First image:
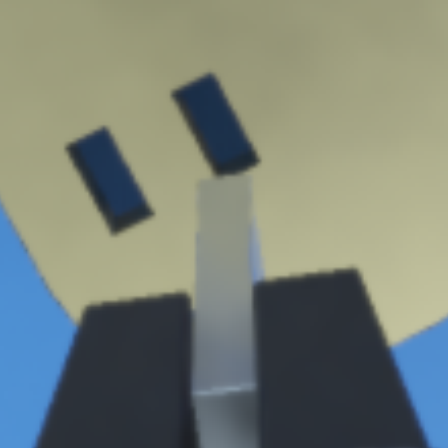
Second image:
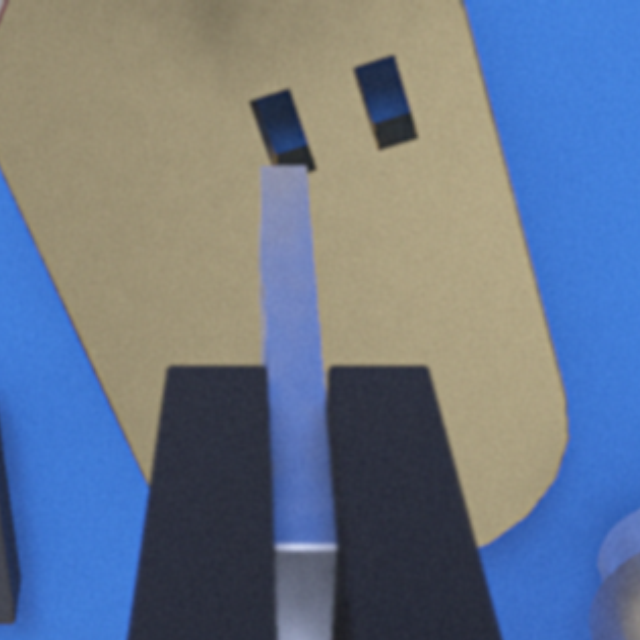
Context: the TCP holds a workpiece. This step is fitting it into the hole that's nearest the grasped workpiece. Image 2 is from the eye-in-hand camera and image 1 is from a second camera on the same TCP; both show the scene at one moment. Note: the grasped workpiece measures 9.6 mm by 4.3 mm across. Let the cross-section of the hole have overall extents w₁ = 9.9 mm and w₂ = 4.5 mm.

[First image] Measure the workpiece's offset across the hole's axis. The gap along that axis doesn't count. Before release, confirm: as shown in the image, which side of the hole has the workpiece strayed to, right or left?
Right
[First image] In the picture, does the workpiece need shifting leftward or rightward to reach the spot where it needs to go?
It needs shifting leftward.
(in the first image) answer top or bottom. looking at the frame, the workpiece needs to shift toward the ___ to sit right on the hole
top
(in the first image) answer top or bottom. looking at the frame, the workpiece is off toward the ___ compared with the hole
bottom
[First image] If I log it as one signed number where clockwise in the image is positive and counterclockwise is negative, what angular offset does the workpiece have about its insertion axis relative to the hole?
19°
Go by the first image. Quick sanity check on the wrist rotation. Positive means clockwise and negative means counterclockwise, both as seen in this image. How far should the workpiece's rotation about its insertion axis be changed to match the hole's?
-19°
